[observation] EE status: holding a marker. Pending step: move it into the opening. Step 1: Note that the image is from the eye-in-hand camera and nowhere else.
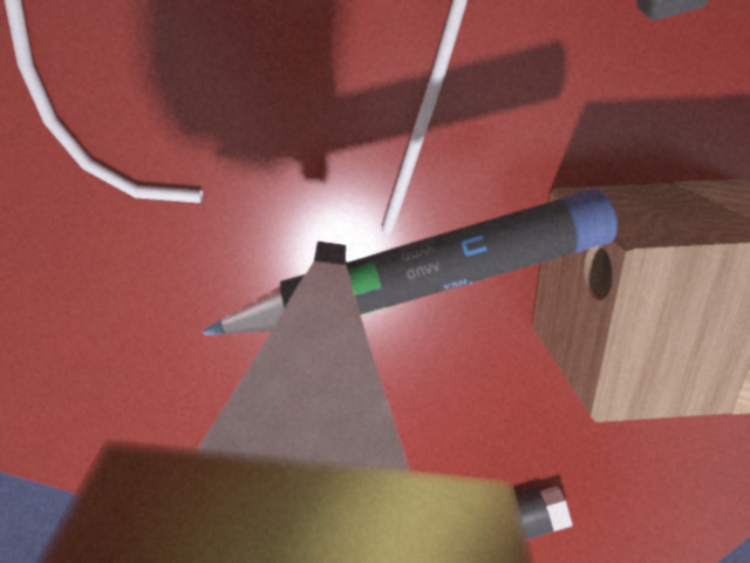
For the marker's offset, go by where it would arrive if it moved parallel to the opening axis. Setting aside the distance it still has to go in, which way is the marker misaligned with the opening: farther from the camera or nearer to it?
Nearer
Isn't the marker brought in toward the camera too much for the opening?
Yes
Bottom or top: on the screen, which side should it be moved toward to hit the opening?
bottom
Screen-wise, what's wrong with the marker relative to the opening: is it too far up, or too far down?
It's too far up on the screen.
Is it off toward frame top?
Yes
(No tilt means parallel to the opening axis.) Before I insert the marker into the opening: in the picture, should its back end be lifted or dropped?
Lifted
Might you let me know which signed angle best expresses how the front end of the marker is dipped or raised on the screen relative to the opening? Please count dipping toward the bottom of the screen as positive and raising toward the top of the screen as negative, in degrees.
-13°
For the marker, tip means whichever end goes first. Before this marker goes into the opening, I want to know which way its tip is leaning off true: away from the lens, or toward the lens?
Toward the lens
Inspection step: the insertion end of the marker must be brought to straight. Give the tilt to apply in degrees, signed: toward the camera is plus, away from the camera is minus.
-2°
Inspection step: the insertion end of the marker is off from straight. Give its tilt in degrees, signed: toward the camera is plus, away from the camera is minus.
2°
